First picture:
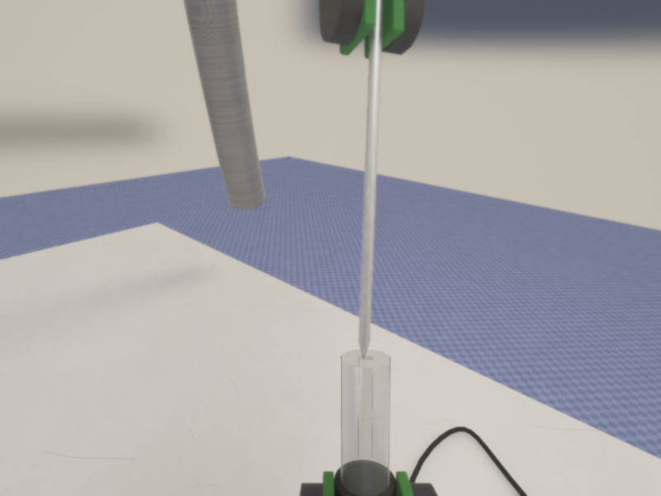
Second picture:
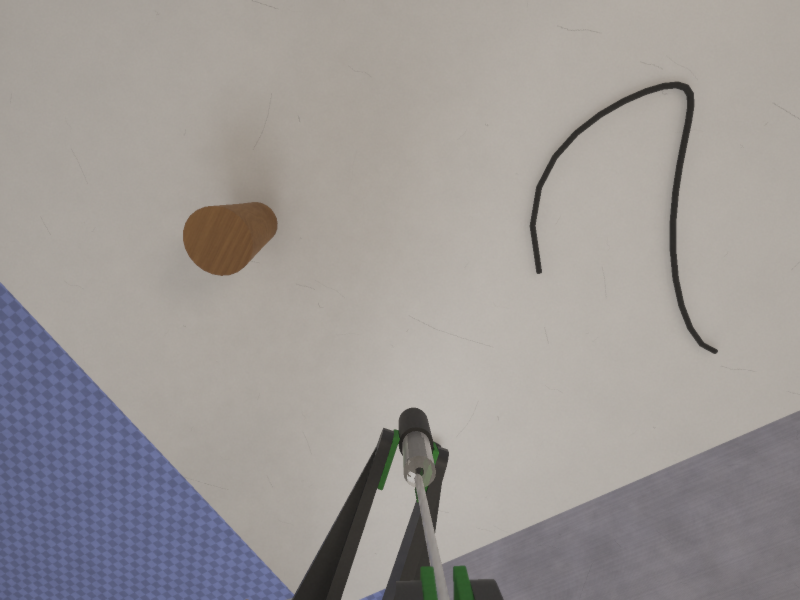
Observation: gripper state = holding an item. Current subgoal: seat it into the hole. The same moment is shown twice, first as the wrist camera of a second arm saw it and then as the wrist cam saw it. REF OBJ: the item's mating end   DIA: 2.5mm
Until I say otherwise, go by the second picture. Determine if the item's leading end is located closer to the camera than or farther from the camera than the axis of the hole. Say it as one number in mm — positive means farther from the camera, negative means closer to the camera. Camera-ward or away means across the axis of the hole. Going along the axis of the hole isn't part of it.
0.5

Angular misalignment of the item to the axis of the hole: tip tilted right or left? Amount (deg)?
left, 2°

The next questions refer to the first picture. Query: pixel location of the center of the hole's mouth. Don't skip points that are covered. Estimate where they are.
[365, 357]

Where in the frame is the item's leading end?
[363, 358]

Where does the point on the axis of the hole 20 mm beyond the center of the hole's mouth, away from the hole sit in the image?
[366, 265]

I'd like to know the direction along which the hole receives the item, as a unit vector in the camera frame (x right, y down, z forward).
[0.00, 1.00, 0.07]

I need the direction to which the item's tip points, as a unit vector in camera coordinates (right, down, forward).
[-0.03, 1.00, 0.06]

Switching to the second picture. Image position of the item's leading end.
[417, 473]

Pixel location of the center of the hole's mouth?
[419, 471]

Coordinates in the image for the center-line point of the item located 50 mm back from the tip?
[435, 561]

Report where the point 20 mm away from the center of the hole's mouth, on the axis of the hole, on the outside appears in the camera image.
[423, 498]

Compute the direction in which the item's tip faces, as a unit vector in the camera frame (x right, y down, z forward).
[-0.04, -0.01, 1.00]

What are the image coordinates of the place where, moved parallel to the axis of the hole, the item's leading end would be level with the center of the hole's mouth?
[417, 473]

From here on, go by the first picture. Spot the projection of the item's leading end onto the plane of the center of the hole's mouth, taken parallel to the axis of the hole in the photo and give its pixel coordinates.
[363, 359]
